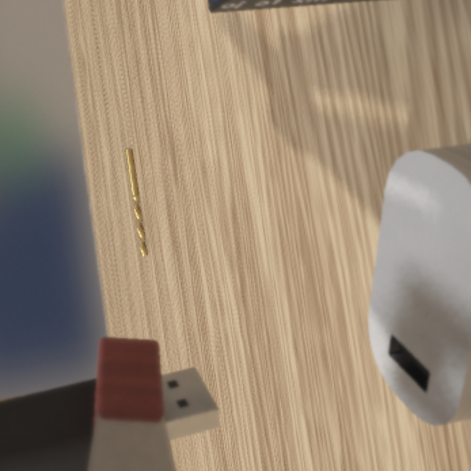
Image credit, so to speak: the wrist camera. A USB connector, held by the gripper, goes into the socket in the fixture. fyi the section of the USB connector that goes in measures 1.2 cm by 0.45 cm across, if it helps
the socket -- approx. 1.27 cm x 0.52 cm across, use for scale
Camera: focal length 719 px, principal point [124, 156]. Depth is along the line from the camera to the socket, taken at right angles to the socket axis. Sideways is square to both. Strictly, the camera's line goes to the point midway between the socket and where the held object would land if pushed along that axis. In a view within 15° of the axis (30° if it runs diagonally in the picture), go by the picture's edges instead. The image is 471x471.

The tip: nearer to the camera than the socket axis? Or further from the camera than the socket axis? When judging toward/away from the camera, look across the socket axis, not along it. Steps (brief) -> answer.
Tip at [207, 395], socket at [408, 362]
Gap along the axis ≈ 44.9 mm
Pushed straight in, it lands at [417, 351]
Its miss has a component of 12.3 px nearer to the camera
Scale that way ≈ 2.74 px/mm
Offset = 12.3 / 2.74 = 4.5 mm
Answer: nearer
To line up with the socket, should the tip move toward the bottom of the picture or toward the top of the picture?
down
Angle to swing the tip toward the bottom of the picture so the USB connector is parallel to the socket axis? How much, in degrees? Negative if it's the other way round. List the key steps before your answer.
Tip at [207, 395]
30 mm back along its center line: [47, 436]
If it were straight, that would be at [46, 429]
The difference has a component of 7.5 px toward the bottom of the picture
At about 6.05 px/mm, that's 7.5 / 6.05 = 1.2 mm
Its rear end leans asin(1.2 / 30) = 2° that way, so its tip points toward the top of the picture
Answer: 2
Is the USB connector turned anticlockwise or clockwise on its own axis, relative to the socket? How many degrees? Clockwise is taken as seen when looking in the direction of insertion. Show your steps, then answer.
Across its tip, its midline runs from [206, 386] to [207, 405]
Matched to the socket, that would run from [206, 386] to [207, 405]
So it's rolled about 0°
Answer: 0 degrees
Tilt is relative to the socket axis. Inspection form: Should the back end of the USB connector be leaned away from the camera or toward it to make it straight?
The back end should be leaned 2° toward the camera.
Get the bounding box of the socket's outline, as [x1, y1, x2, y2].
[388, 334, 430, 393]
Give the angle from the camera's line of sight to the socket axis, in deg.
58 degrees
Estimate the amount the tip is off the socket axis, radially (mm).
4.8 mm
